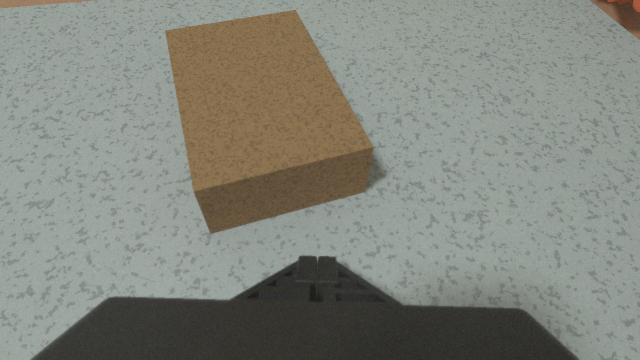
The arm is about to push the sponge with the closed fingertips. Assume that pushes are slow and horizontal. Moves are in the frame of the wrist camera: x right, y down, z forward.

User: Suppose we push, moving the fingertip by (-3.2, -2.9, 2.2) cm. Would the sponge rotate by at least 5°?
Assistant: Yes.

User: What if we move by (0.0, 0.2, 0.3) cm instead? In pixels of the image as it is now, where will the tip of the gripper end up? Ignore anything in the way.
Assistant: (317, 275)

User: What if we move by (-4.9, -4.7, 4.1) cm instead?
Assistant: (211, 149)

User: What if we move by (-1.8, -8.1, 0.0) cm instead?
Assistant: (266, 45)
